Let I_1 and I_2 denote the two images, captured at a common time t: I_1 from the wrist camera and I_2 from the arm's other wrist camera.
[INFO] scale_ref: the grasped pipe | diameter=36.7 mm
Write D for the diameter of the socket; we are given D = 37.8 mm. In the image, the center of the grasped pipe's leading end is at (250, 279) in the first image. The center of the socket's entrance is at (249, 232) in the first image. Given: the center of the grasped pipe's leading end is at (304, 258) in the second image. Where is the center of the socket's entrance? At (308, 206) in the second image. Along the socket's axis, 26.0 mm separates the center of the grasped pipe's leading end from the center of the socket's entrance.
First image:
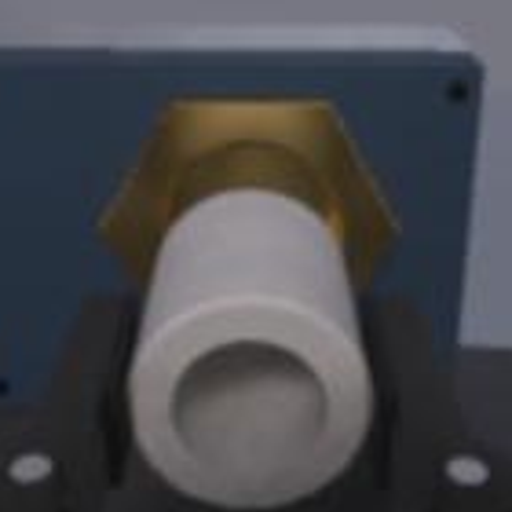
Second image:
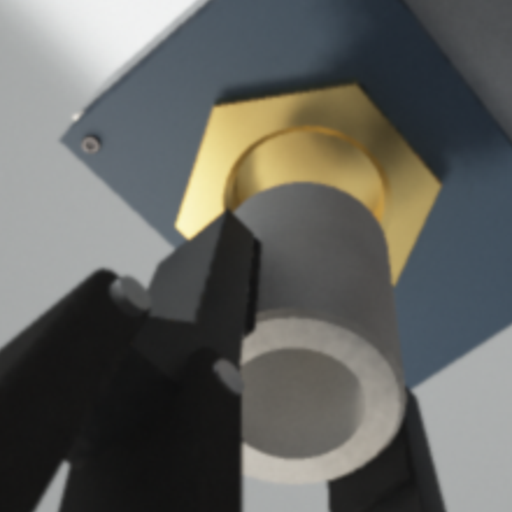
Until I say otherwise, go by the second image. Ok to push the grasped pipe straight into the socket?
Yes. It's lined up and straight, so guide it straight in.
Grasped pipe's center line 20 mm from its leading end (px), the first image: (249, 325)
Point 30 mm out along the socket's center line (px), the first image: (249, 288)
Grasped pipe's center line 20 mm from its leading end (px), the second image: (301, 309)
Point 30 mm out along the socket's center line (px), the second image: (304, 268)
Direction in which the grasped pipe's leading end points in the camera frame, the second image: [-0.04, -0.46, 0.89]
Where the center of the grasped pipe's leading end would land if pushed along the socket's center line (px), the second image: (307, 205)
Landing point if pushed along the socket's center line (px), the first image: (250, 232)

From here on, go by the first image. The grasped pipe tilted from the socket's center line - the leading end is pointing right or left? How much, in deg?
0°
